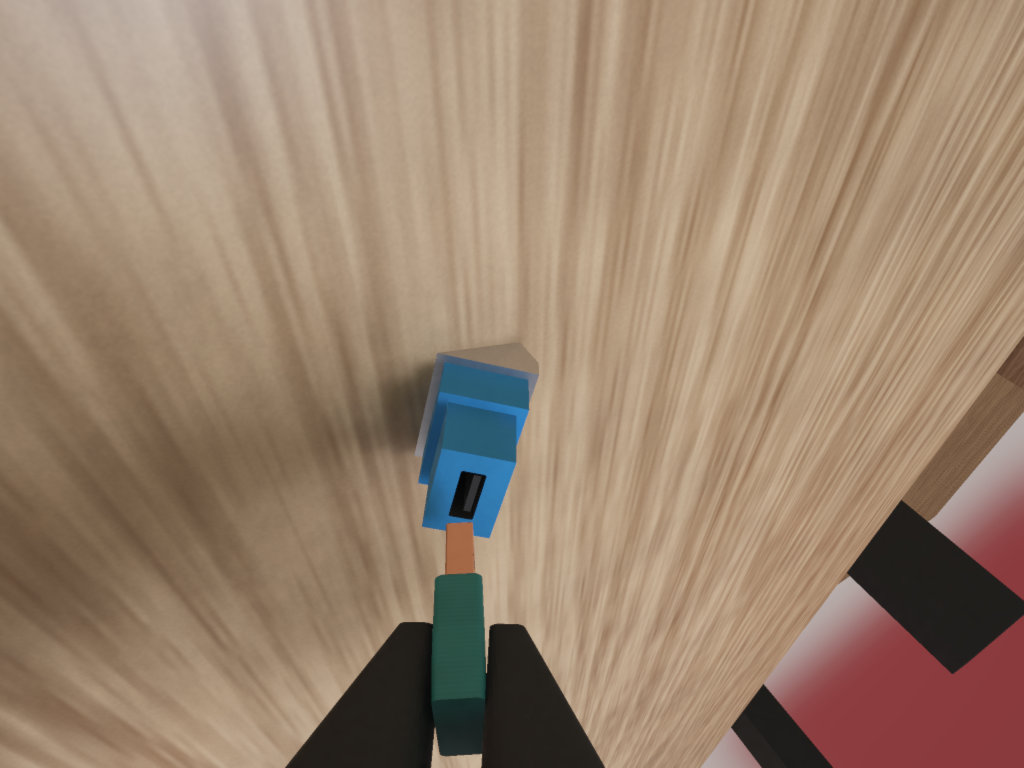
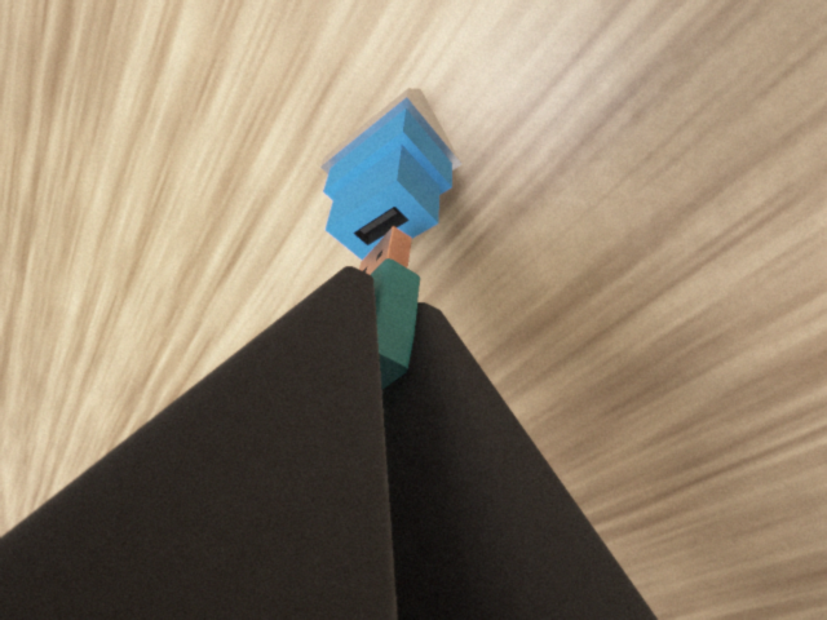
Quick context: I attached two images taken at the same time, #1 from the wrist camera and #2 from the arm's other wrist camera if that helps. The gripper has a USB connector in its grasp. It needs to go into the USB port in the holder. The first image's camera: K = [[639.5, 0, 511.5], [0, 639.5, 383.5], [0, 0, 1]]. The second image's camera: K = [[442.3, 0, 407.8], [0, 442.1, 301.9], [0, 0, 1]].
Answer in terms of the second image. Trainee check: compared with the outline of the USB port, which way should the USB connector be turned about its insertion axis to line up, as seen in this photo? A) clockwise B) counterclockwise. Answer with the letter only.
A
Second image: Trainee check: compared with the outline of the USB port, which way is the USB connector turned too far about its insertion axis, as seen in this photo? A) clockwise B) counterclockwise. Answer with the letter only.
B
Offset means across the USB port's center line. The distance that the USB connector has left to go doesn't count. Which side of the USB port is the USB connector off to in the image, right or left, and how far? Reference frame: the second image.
Right, 1.7 mm
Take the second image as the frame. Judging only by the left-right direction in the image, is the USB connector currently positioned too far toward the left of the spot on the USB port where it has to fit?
No
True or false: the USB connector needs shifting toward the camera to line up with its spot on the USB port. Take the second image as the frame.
False
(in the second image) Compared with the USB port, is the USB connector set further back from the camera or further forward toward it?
Further forward
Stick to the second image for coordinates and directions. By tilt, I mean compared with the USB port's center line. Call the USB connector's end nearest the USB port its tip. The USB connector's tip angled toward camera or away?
away
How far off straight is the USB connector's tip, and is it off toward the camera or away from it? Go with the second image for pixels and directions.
3°, away from the camera
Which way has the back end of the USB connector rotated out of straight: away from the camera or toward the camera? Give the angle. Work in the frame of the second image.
Toward the camera, 3°
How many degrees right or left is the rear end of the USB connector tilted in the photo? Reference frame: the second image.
3° left.
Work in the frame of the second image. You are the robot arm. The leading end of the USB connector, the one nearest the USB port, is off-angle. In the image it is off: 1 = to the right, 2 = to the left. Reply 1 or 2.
1
